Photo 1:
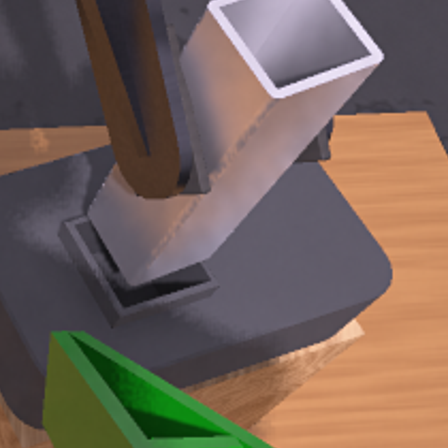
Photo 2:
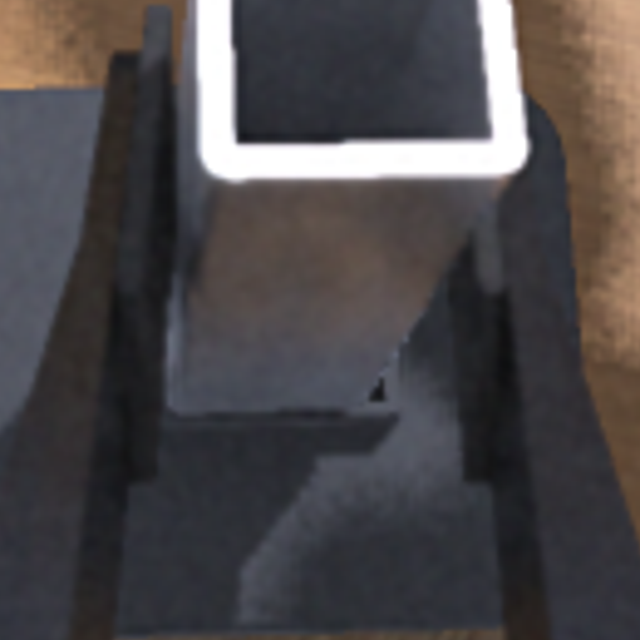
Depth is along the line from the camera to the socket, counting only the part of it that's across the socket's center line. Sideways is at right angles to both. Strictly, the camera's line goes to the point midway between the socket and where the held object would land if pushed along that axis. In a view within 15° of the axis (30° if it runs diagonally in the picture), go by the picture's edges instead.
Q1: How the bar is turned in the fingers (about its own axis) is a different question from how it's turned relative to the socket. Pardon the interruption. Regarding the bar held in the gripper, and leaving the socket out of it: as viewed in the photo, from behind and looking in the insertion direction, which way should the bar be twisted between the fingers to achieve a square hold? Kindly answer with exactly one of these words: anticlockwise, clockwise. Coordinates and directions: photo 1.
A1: clockwise

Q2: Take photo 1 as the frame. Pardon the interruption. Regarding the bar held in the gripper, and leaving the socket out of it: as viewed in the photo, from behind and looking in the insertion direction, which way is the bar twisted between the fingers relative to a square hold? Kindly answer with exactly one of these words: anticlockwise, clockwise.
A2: anticlockwise

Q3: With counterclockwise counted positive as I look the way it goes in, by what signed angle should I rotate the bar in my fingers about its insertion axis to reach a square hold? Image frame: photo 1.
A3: -2.9°

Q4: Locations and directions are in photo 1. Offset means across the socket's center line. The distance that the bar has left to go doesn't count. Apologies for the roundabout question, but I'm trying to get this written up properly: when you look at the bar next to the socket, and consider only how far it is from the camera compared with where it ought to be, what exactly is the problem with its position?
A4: It's too far from the camera

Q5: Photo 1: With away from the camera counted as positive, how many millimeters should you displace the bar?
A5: -2.0 mm

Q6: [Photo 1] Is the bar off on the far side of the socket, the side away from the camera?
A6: Yes

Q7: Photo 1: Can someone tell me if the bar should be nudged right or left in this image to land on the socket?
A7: It should be nudged right.

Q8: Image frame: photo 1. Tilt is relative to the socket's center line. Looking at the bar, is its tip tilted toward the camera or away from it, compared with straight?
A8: away

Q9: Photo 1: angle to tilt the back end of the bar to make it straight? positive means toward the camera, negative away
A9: -6.8°
